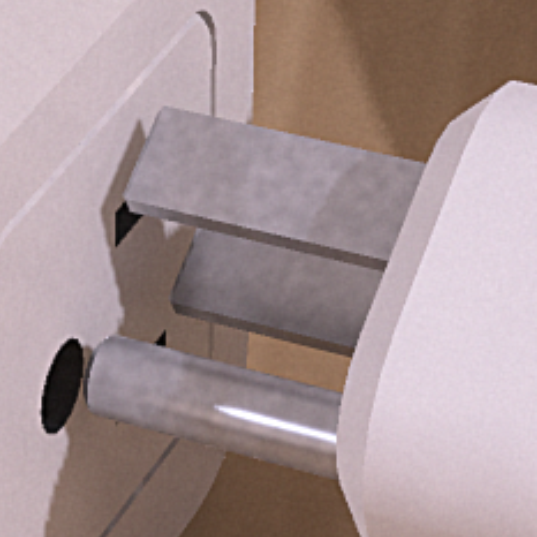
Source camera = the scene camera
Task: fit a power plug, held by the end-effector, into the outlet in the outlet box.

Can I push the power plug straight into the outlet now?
No. Turn the power plug 30° clockwise, as seen from its rear end. Shift the power plug 3.2 mm toward the bottom of the picture and 1.4 mm further from the camera. Then guide it straight in.
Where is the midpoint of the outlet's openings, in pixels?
[105, 333]
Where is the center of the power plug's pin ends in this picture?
[133, 285]
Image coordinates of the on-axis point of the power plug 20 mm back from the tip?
[466, 368]
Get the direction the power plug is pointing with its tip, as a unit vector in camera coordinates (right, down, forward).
[-0.85, -0.21, 0.49]
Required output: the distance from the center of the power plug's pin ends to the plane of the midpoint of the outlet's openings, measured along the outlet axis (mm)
1.4 mm
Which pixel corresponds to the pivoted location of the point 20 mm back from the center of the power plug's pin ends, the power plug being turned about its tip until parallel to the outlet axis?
[466, 368]
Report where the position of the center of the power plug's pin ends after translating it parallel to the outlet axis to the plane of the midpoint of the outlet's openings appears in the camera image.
[110, 279]
